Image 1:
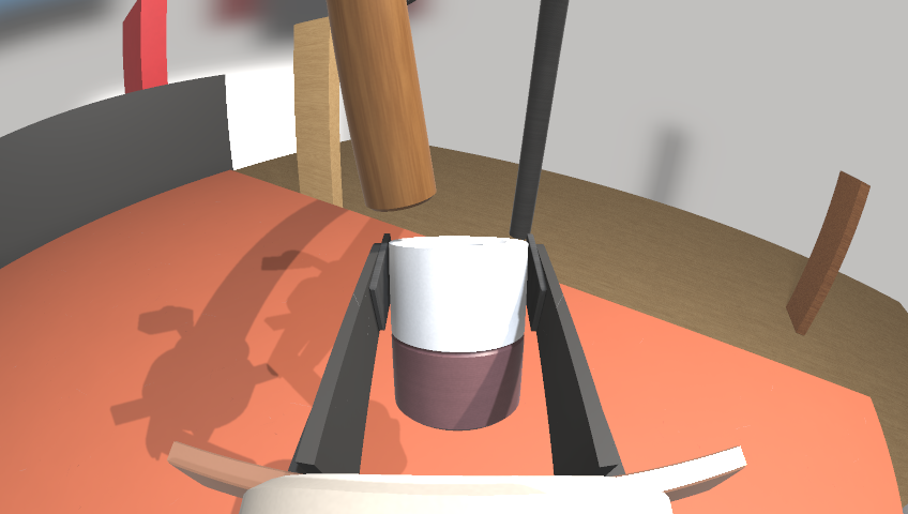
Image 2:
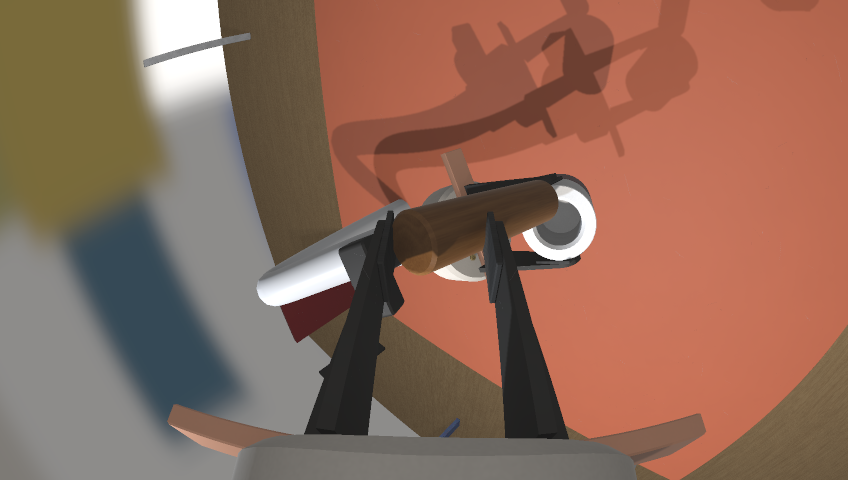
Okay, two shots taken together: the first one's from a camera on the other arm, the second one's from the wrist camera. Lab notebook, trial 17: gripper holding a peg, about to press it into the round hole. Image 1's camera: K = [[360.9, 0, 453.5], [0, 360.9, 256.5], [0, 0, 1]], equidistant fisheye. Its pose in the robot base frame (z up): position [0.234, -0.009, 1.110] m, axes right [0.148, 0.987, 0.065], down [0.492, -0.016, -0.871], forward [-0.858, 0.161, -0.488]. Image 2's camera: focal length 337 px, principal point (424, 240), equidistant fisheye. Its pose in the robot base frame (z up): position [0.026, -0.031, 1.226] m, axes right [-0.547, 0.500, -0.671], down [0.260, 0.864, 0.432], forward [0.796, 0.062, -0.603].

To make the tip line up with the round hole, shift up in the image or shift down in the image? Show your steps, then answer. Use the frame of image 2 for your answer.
Tip at (540, 200), round hole at (558, 223)
Gap along the axis ≈ 13.5 mm
Pushed straight in, it lands at (542, 196)
Its miss has a component of 25.3 px up in the image
Scale that way ≈ 1.67 px/mm
Offset = 25.3 / 1.67 = 15.1 mm
So: down

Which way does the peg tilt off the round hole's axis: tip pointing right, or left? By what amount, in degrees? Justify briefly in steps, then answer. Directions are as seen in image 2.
Tip at (540, 200)
50 mm back along its center line: (487, 218)
If it were straight, that would be at (529, 224)
The difference has a component of 43.7 px left
At about 2.37 px/mm, that's 43.7 / 2.37 = 18.4 mm
Its rear end leans asin(18.4 / 50) = 22° that way, so its tip points right
So: right, 22°

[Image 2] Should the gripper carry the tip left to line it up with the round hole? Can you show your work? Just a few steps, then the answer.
Tip at (540, 200), round hole at (558, 223)
Gap along the axis ≈ 13.5 mm
Pushed straight in, it lands at (542, 196)
Its miss has a component of 18.9 px left
Scale that way ≈ 1.68 px/mm
Offset = 18.9 / 1.68 = 11.2 mm
So: no
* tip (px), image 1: (401, 199)
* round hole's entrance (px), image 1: (458, 240)
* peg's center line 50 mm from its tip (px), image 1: (372, 43)
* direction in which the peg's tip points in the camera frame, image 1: [0.14, 0.88, 0.46]
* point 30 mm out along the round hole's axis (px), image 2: (555, 239)
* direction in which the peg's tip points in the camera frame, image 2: [0.72, -0.24, 0.65]
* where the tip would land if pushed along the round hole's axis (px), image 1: (401, 241)

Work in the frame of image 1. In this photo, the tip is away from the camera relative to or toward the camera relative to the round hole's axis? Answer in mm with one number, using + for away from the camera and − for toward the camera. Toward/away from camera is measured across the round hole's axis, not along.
-2.9
